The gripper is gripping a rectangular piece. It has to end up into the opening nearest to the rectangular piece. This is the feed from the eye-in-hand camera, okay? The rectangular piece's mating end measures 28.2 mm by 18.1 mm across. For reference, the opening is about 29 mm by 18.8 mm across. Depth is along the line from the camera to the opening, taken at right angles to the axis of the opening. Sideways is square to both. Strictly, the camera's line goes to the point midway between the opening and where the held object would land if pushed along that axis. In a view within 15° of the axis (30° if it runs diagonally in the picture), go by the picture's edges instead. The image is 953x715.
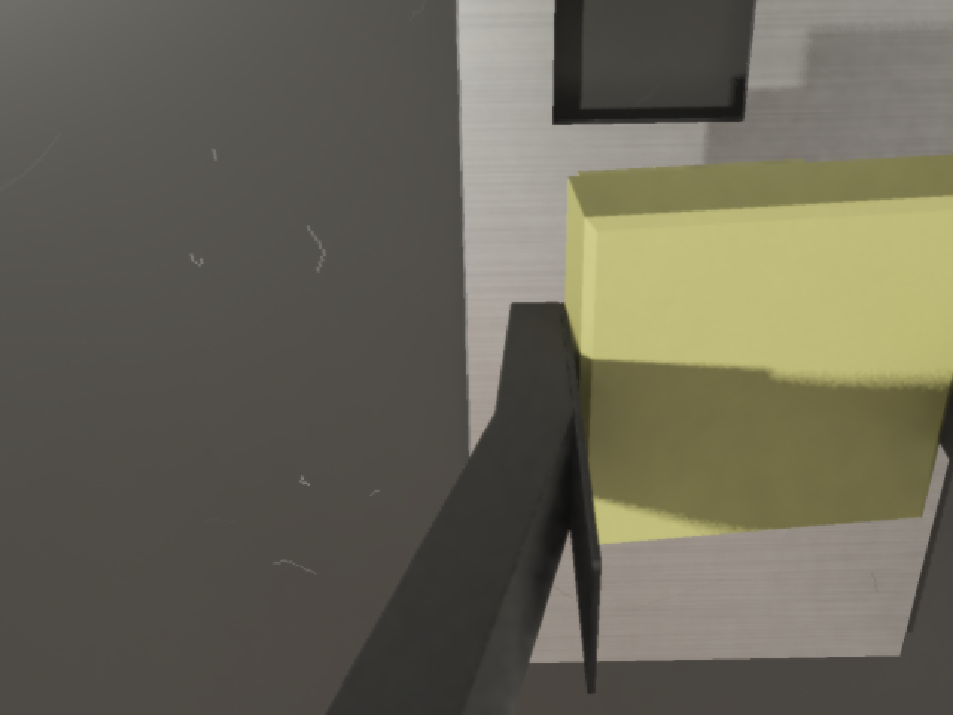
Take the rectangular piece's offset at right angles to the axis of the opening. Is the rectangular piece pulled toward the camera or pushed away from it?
pushed

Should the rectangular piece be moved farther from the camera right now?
No

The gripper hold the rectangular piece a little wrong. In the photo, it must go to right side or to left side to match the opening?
Right side

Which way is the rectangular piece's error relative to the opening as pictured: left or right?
Left

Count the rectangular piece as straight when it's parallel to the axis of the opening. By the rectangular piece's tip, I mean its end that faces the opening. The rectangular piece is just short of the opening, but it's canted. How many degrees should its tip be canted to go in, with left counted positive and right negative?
-5.2°

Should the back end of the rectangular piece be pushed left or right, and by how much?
Left, 5.2°

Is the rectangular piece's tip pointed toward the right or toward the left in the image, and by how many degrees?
Toward the left, 5.2°
